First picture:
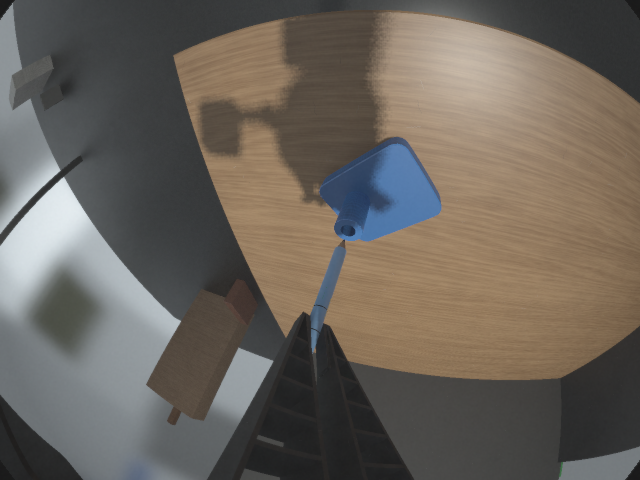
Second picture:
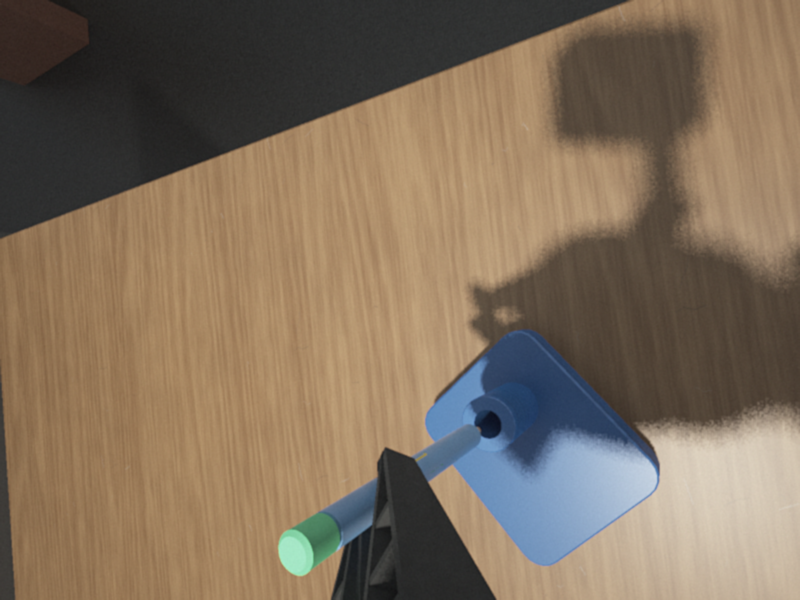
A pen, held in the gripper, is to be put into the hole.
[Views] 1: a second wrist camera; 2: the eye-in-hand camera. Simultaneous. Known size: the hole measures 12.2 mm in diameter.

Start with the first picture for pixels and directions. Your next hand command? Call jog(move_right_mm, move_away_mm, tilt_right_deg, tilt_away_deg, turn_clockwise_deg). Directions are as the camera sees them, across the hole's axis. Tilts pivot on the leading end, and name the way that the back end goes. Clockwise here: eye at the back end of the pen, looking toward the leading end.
jog(0.7, 0.4, 0, 0, 0)
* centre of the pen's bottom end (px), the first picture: (344, 239)
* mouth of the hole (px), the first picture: (348, 230)
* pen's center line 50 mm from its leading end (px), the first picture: (325, 294)
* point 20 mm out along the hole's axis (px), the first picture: (342, 248)
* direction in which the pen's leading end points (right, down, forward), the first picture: [0.30, -0.69, 0.65]
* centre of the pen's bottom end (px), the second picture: (480, 428)
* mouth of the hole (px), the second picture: (487, 424)
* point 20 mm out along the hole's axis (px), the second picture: (470, 435)
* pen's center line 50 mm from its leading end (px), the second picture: (425, 465)
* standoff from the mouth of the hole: 10.8 mm
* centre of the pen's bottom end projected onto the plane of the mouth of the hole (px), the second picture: (488, 423)
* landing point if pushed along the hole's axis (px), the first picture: (347, 230)
